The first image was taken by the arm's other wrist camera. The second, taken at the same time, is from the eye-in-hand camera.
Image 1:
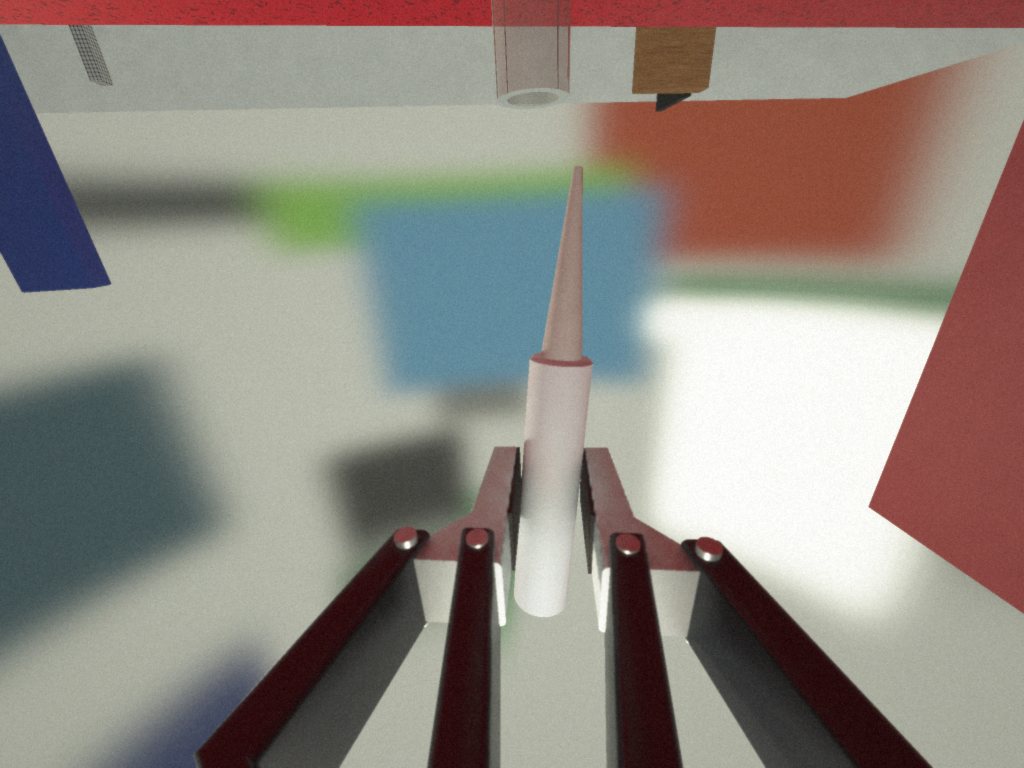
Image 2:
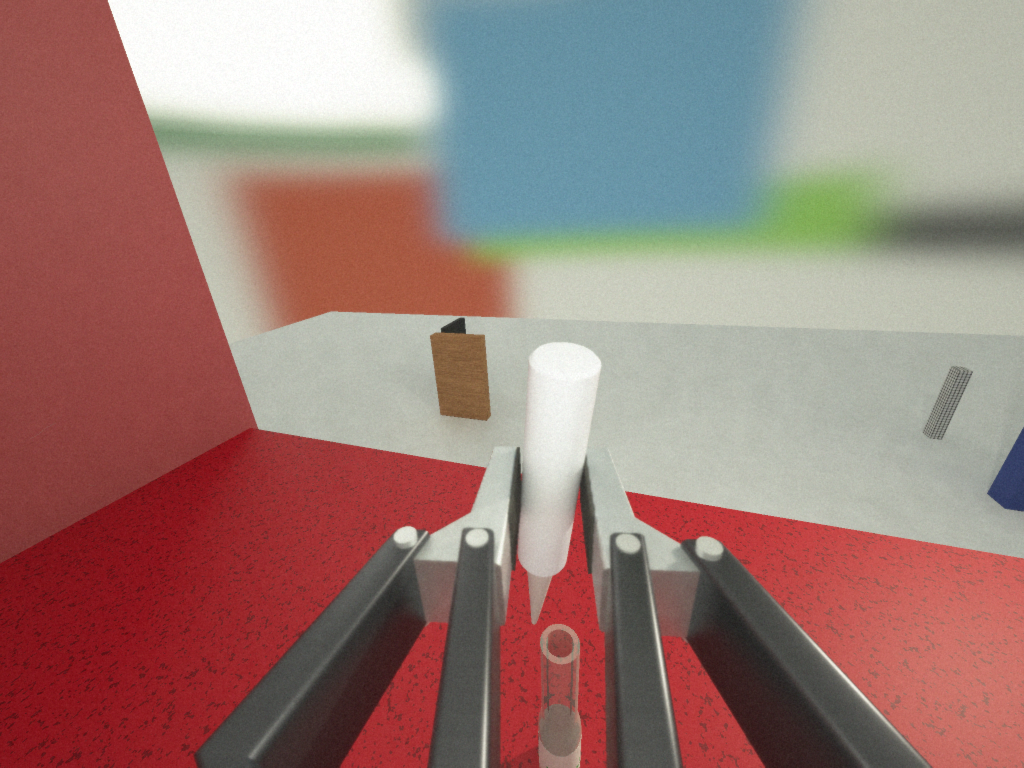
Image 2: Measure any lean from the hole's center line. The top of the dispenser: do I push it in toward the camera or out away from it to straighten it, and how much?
Out away from the camera, 9 degrees
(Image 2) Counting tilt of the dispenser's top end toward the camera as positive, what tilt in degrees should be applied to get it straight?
-9°
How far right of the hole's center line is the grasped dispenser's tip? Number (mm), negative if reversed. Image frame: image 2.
-10.6
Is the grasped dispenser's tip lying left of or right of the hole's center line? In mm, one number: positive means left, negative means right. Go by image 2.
10.6
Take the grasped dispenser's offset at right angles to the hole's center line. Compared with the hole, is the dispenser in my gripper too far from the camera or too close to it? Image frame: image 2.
It's too close to the camera.
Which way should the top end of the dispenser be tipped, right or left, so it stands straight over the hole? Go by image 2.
It should be tipped left.
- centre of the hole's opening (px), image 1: (532, 99)
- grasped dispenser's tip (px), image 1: (578, 167)
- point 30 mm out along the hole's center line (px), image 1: (535, 237)
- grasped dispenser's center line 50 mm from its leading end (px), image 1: (560, 369)
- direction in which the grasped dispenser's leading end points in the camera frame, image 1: [0.05, -0.97, -0.25]
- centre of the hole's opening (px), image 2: (559, 643)
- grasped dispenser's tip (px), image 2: (534, 621)
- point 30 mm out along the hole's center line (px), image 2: (560, 593)
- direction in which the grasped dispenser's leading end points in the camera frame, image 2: [-0.02, 0.84, 0.54]
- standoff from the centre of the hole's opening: 14.6 mm
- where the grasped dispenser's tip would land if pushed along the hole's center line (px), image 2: (535, 644)
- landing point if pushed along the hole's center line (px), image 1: (579, 94)
